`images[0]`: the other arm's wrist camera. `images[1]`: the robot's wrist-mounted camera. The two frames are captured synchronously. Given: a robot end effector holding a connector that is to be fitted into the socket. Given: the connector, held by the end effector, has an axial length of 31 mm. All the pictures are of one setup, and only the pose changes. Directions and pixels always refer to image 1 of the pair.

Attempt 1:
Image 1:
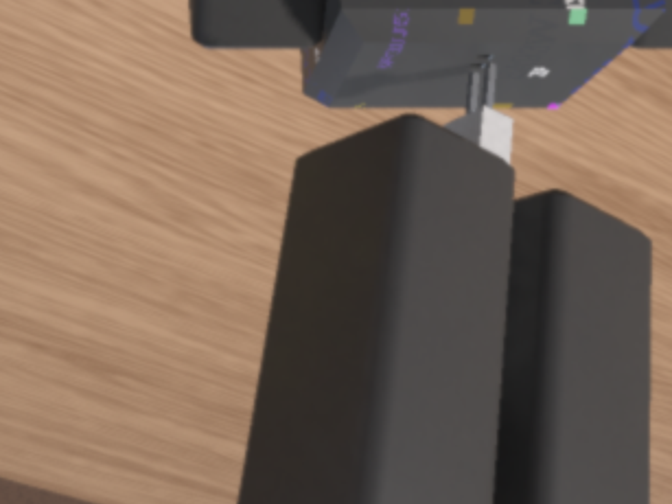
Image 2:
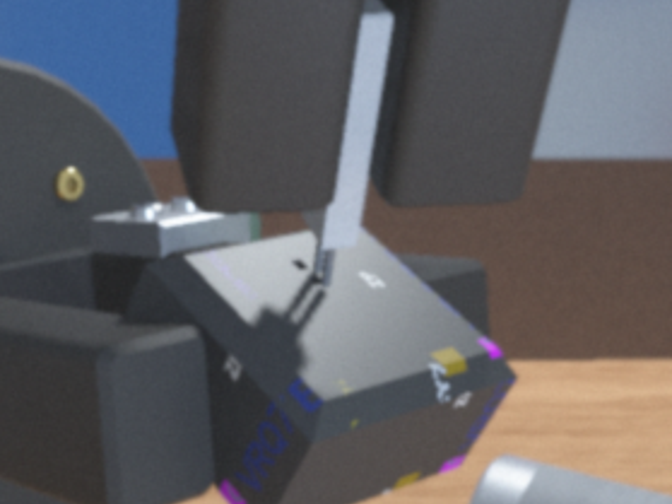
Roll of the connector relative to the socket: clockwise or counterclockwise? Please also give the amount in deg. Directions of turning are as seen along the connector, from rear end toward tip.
Clockwise, 23.9°
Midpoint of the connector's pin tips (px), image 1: (482, 69)

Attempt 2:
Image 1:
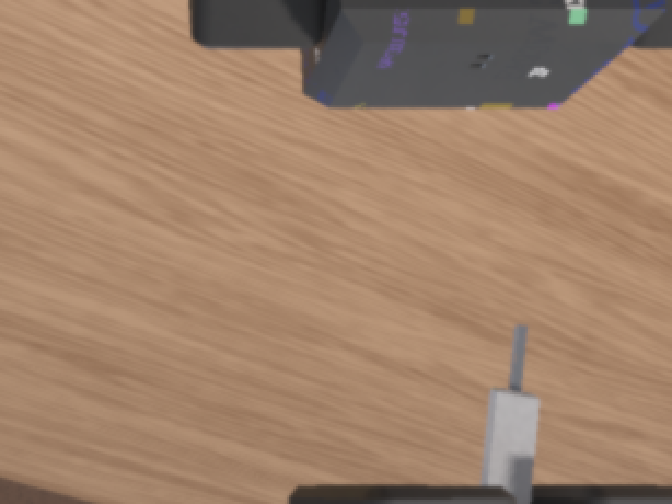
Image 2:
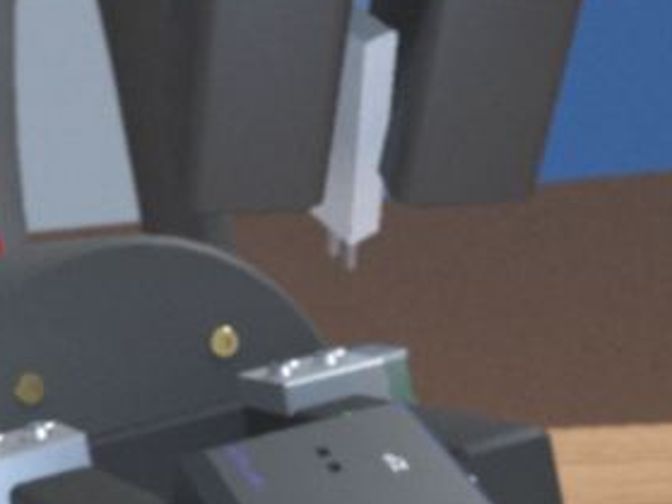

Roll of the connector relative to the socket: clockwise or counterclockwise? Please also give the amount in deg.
Counterclockwise, 10.7°
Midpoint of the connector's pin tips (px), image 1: (520, 325)

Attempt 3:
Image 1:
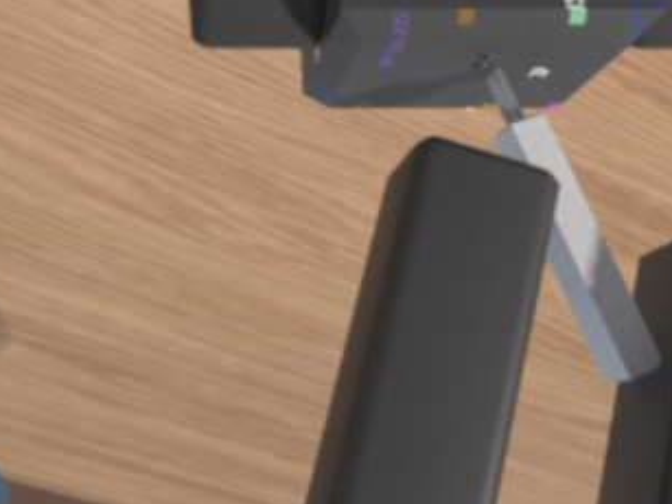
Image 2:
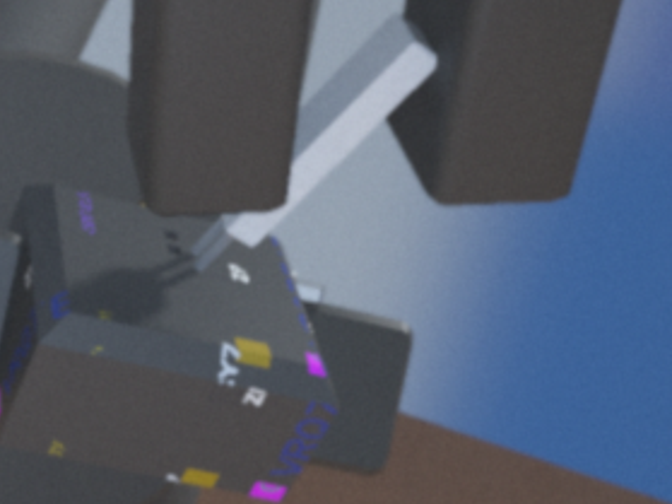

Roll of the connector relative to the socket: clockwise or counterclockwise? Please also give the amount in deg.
0.0°
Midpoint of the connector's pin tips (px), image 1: (492, 73)

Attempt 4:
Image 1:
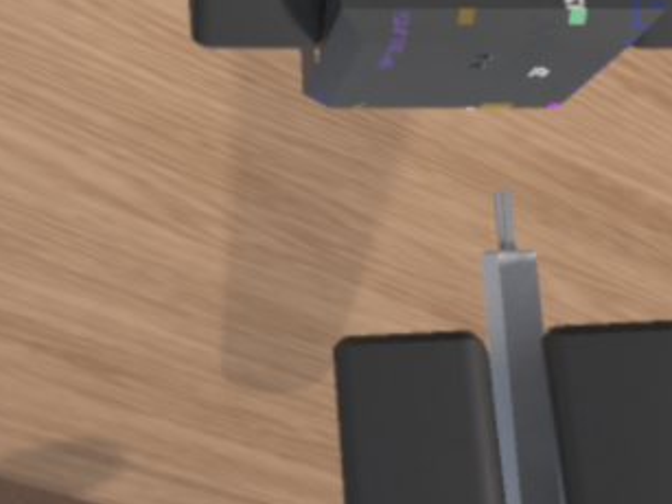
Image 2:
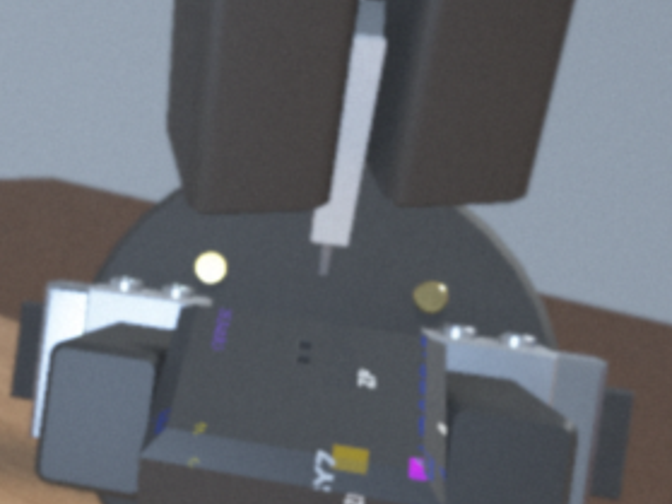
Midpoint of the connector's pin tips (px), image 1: (501, 190)

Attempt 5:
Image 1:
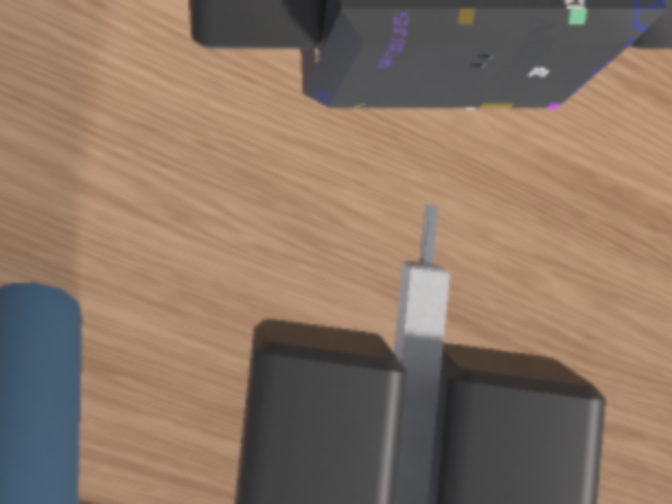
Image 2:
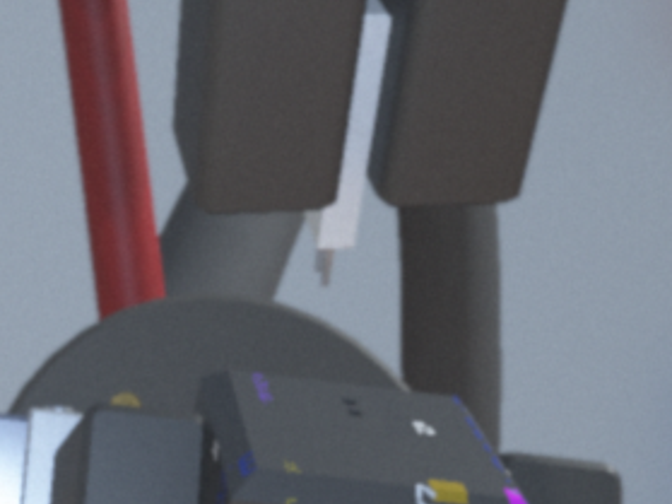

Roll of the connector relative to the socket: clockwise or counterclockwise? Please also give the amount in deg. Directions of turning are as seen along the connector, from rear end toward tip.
Counterclockwise, 4.7°
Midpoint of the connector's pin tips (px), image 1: (431, 205)
